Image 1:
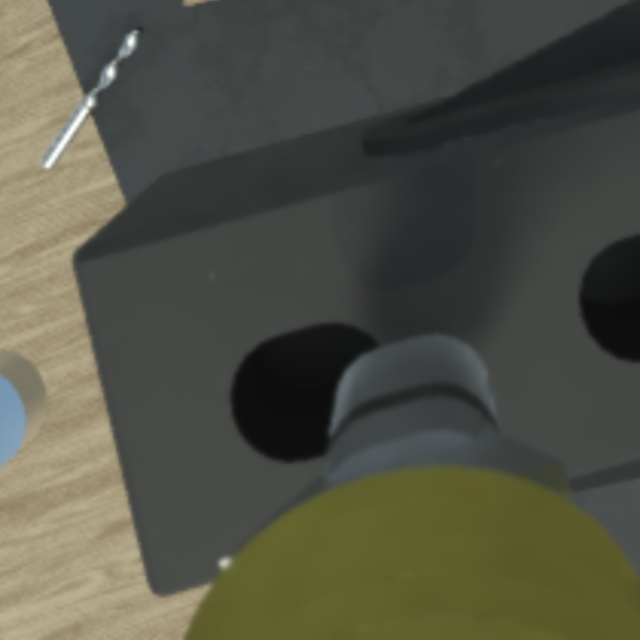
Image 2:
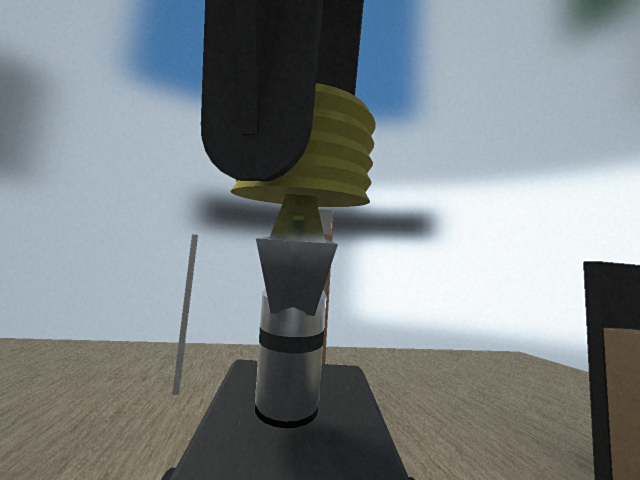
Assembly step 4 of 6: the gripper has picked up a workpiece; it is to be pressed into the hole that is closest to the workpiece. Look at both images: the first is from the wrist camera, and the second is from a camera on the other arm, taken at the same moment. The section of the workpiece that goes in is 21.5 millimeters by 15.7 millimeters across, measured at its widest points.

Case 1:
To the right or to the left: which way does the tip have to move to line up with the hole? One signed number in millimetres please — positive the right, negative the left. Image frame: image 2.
0.0
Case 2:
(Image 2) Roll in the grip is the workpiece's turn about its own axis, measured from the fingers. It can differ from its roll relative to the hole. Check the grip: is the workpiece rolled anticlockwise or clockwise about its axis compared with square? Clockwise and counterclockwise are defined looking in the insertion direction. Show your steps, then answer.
Across its tip, its midline runs from (258, 394) to (316, 397)
Square in the fingers, that would run from (260, 390) to (315, 402)
So it's rolled about 17° anticlockwise
Final answer: anticlockwise
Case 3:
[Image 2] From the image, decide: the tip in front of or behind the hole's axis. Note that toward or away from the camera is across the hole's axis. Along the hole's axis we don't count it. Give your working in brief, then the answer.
Image 2: tip at (287, 396), hole at (287, 402)
Image 1: tip at (413, 395), hole at (312, 392)
Let g be the gap along the axis, d the offset away from image 2's camera, and s the offset to the right in image 2
s ≈ 0.0 mm
In image 2 it looks 1.4 mm out along the axis: 0.87 g + 0.49 d = 1.4
In image 1 it looks 13.7 mm across the axis (right is positive): -0.88 d - 0.47 s = 13.7
Solving: g = 10.4 mm, d = -15.6 mm
Final answer: in front
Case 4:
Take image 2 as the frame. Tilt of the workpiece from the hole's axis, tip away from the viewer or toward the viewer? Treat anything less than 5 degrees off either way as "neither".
neither
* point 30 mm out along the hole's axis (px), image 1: (284, 513)
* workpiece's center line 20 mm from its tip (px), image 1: (414, 476)
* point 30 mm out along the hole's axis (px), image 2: (293, 305)
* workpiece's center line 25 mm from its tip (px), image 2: (294, 298)
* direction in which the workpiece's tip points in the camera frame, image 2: [-0.07, 1.00, 0.01]
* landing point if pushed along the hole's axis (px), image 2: (284, 436)
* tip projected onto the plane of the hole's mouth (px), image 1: (413, 362)
